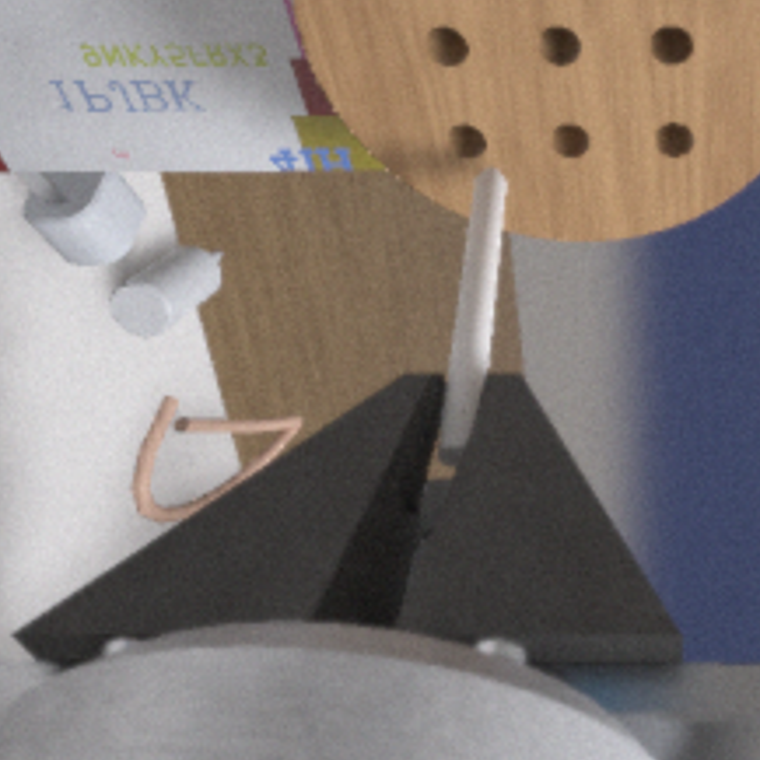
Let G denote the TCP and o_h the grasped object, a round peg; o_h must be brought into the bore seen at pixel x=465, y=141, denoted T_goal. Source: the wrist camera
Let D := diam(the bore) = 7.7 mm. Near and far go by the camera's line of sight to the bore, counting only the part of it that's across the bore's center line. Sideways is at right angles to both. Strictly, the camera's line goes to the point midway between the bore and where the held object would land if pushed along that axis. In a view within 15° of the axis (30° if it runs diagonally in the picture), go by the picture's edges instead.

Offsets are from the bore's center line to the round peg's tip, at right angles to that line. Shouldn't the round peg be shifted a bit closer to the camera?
Yes
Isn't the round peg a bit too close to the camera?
No
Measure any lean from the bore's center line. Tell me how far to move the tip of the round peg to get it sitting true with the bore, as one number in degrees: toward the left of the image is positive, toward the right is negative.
-6°
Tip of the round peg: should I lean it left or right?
Right.
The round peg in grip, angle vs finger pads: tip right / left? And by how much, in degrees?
left, 5 degrees
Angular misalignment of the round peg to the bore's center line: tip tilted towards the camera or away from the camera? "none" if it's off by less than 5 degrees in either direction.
none
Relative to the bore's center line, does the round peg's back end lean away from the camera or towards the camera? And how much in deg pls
away, 3 degrees
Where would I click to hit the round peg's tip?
(491, 171)
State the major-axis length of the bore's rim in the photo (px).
42 px
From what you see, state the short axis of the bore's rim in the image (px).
33 px
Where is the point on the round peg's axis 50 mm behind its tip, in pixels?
(467, 380)
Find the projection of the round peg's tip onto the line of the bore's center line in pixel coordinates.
(463, 147)
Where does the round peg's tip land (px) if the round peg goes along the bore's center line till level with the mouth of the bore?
(493, 165)
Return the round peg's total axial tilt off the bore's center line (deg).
6 degrees
